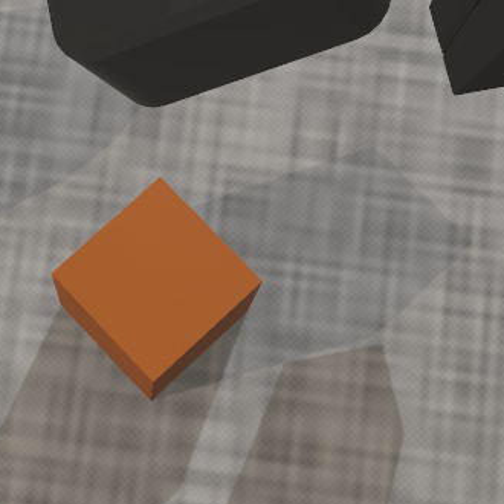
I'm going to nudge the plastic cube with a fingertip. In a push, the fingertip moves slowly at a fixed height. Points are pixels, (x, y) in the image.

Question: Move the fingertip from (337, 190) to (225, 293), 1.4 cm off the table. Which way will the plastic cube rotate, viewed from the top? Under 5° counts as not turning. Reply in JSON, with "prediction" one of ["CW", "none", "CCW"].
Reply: {"prediction": "CW"}
